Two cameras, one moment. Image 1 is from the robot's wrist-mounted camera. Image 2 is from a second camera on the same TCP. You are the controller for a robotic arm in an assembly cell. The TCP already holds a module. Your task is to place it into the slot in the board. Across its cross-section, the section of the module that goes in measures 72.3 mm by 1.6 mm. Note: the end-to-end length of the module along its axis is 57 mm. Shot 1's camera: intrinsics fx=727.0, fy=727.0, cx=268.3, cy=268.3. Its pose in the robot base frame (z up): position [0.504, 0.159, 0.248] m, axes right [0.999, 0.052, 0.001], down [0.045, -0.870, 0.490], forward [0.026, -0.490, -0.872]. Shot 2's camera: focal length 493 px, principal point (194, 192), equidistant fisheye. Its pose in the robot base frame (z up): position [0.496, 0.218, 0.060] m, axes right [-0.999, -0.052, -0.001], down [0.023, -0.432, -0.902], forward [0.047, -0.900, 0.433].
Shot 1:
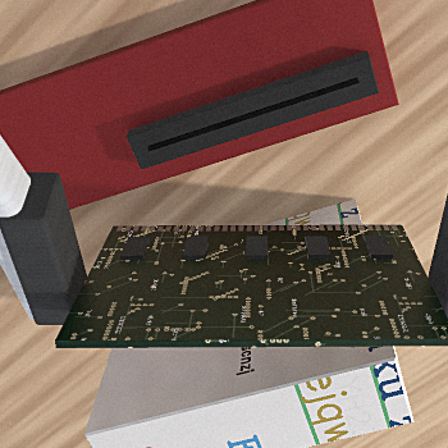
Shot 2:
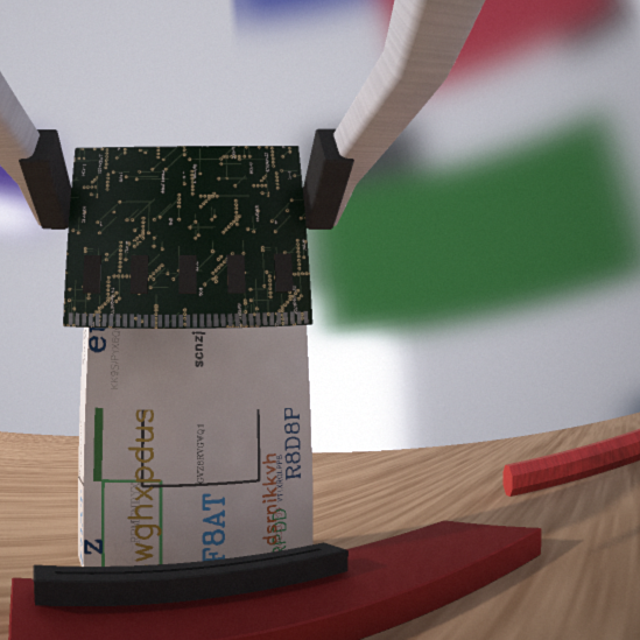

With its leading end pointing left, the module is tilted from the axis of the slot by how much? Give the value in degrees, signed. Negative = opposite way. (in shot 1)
0.3
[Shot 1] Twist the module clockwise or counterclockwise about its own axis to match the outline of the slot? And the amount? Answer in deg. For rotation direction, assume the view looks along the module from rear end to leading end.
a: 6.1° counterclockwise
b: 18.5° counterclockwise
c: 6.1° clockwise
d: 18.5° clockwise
b
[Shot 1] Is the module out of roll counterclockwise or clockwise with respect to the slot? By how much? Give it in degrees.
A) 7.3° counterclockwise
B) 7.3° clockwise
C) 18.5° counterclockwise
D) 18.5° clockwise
D
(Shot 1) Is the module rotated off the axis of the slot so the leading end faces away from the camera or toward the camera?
Away
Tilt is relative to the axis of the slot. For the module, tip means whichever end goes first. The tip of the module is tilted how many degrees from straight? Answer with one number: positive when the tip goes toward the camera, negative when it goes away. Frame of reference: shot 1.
-4.8°
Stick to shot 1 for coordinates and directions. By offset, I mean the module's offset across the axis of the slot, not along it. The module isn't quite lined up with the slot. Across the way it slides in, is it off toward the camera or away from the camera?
away
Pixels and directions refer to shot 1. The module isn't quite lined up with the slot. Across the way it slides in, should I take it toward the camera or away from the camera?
toward
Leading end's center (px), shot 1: (257, 227)
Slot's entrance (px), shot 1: (250, 115)
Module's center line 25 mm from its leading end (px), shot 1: (257, 269)
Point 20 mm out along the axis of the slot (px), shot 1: (249, 135)
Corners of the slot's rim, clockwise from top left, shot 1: (149, 145), (354, 78), (356, 84), (152, 150)
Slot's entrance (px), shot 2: (199, 567)
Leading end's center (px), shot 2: (187, 328)
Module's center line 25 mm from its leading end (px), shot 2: (187, 244)
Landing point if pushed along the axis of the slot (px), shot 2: (187, 559)
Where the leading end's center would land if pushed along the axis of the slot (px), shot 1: (260, 138)
